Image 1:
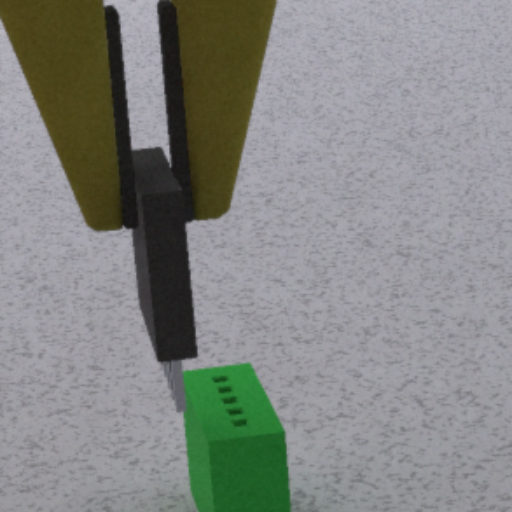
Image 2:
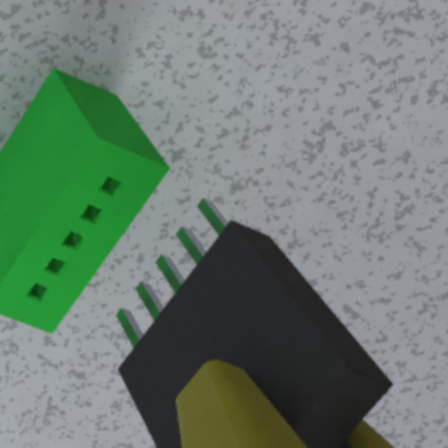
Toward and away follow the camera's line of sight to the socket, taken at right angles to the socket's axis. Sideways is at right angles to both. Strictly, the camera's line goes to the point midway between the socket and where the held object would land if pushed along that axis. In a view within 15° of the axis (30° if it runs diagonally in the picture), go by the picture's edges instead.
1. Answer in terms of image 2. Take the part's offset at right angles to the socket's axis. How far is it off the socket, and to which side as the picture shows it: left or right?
10 mm to the right
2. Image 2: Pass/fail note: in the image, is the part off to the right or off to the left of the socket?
Off to the right
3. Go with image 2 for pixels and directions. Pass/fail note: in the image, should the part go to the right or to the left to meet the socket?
To the left
